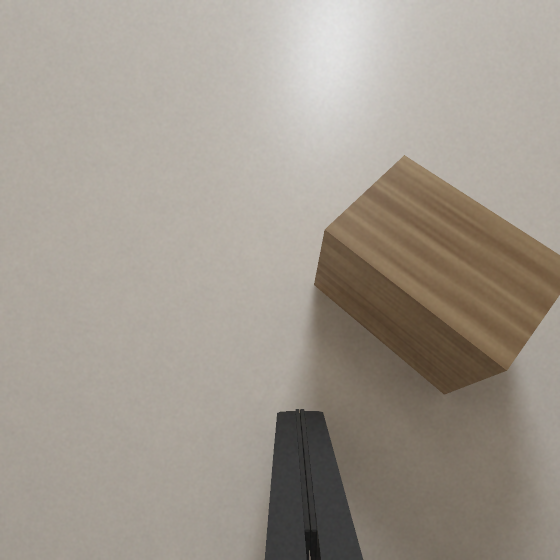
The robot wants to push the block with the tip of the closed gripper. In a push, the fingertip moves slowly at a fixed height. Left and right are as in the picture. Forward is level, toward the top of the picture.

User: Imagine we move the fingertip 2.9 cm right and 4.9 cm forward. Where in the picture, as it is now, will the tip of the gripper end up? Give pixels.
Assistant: (378, 274)

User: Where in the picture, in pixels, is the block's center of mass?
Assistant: (424, 277)

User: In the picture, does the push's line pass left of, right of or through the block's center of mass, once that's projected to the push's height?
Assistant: Left of it

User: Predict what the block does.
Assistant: It slides, and turns clockwise by about 25° (seen from above).

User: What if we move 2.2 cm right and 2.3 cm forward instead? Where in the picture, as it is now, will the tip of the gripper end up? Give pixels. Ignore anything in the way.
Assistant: (366, 346)
